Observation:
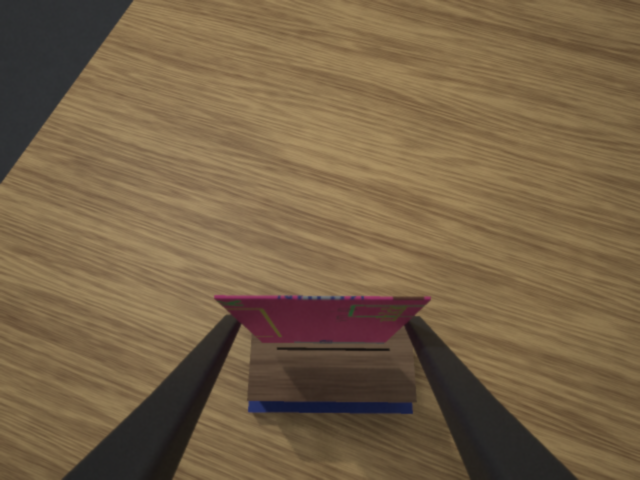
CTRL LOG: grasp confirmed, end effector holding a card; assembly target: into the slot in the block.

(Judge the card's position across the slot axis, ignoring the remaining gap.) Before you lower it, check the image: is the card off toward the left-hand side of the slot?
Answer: Yes

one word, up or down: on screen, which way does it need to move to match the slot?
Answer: down

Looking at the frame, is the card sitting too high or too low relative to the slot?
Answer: Too high

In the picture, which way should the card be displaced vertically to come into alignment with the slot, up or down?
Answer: Down
